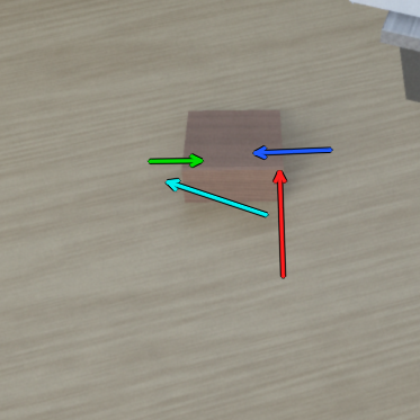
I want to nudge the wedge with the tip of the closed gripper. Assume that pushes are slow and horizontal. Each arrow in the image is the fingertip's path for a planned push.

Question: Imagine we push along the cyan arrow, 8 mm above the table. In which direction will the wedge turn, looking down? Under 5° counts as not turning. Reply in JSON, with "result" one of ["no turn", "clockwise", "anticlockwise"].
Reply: {"result": "clockwise"}

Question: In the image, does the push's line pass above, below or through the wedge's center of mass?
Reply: Below it

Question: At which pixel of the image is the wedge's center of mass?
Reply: [233, 157]

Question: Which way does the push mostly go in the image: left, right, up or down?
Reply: left

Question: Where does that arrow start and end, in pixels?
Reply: From [266, 214] to [168, 182]
